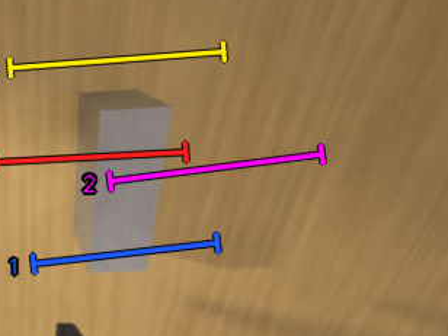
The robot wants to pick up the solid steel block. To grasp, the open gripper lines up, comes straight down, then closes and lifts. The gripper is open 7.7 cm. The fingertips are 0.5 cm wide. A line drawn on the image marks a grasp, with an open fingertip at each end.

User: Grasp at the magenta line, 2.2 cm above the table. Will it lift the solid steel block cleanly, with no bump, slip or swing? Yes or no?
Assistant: No
